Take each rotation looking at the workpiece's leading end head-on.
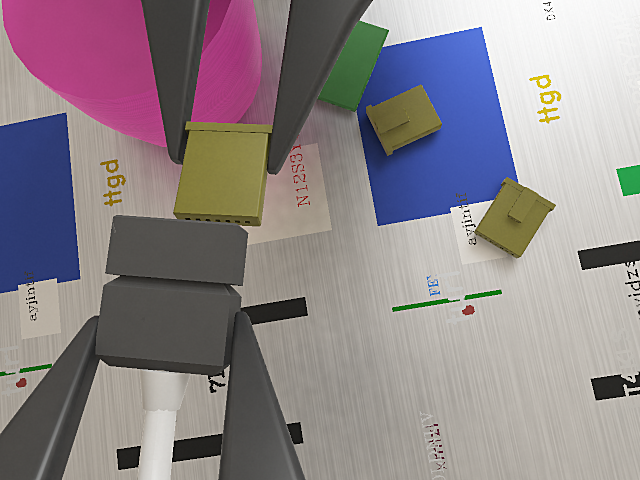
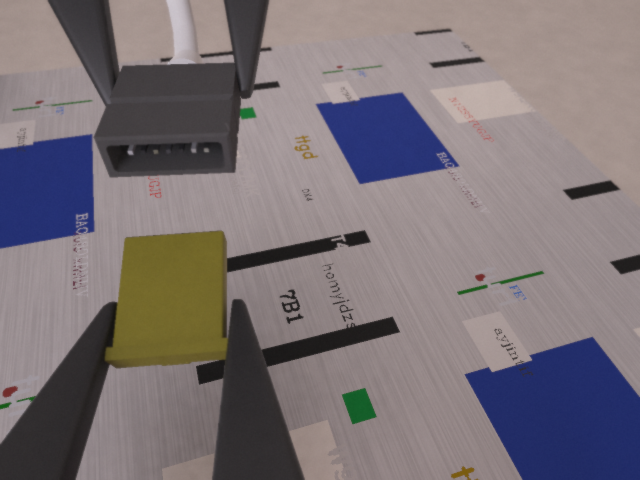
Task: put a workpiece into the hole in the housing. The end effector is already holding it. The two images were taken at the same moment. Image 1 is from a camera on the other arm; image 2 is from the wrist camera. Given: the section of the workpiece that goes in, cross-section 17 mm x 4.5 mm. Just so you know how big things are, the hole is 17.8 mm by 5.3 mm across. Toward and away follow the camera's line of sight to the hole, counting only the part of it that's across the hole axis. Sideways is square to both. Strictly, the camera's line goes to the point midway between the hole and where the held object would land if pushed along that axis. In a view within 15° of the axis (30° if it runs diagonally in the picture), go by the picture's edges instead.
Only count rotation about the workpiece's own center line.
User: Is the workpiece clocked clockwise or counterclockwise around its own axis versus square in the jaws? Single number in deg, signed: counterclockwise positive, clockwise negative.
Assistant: 0.8

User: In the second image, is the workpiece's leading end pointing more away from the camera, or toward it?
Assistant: away

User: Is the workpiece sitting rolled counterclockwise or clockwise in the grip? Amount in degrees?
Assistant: counterclockwise, 0.8°
